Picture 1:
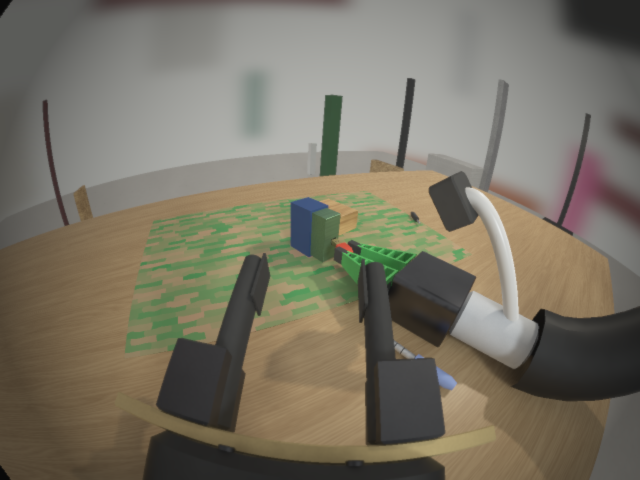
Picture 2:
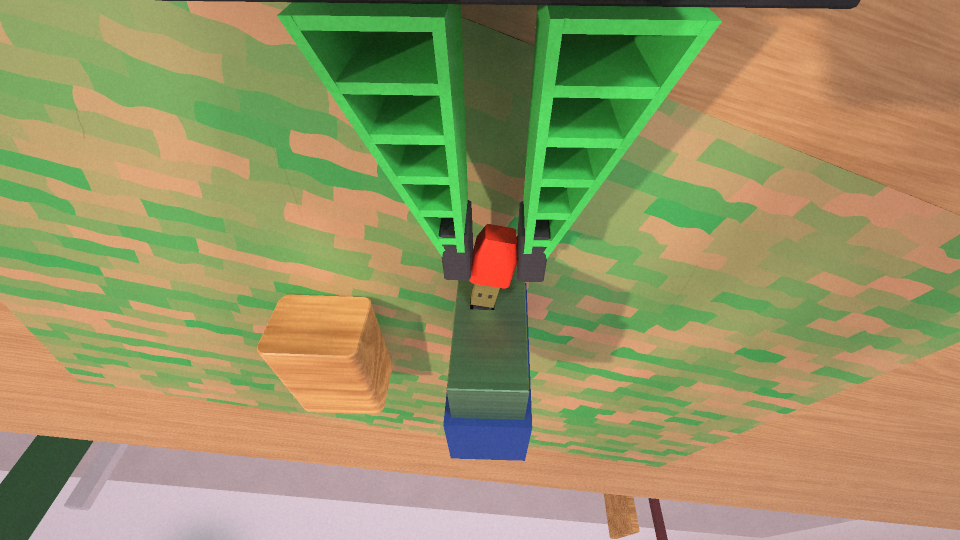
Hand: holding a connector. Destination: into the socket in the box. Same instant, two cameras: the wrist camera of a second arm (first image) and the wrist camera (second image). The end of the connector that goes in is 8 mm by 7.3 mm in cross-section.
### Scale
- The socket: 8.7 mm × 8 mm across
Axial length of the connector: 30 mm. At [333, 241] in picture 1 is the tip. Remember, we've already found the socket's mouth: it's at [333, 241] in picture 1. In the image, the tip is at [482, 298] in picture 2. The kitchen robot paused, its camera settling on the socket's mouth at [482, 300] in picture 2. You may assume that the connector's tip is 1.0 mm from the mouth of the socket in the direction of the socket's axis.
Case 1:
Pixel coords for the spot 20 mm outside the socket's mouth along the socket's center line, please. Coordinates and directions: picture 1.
[346, 247]
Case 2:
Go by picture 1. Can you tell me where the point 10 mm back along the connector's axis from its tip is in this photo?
[338, 245]
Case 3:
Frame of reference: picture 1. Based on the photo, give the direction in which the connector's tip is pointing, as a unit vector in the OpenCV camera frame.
[-0.58, -0.51, 0.64]
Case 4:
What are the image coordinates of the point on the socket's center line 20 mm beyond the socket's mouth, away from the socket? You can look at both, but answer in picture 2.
[481, 262]
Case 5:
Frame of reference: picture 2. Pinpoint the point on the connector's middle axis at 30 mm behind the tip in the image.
[501, 234]
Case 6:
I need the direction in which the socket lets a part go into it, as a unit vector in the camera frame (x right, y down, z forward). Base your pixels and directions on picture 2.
[0.00, 0.67, 0.75]
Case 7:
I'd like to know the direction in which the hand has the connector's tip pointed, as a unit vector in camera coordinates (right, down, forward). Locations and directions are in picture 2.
[-0.20, 0.71, 0.68]
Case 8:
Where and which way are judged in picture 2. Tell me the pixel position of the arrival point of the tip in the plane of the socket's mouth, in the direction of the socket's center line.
[482, 300]
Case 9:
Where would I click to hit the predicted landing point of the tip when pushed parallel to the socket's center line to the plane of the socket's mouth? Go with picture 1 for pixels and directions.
[333, 241]
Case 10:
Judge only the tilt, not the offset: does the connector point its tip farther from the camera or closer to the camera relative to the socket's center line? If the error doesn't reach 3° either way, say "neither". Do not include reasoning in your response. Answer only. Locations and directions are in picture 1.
farther
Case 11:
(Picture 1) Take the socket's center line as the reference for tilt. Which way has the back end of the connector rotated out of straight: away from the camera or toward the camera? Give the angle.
Toward the camera, 6°
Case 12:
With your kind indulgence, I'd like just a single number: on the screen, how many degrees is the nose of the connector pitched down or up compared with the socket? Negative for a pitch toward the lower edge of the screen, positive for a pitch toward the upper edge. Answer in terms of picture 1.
+11°
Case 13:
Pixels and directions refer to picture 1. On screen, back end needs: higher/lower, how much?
Higher, 11°
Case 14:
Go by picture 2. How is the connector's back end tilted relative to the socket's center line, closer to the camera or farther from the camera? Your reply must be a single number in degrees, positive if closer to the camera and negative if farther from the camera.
-4
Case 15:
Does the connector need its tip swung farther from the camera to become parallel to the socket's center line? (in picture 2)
yes
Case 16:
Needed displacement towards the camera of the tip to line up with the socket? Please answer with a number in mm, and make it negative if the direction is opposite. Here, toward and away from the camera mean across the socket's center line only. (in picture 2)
0.1
